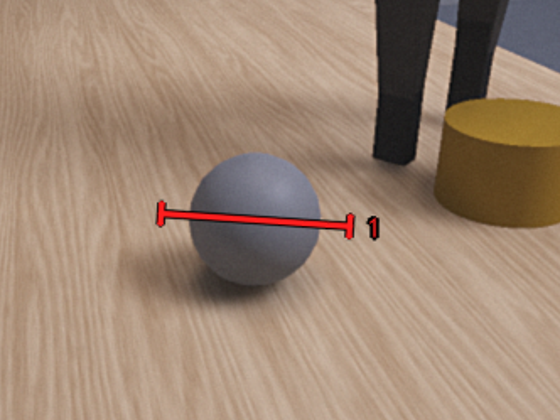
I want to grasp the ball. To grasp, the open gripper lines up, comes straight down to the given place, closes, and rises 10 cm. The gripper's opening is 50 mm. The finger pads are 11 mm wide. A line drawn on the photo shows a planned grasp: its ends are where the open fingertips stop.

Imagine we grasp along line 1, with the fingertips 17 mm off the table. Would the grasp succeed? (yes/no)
yes
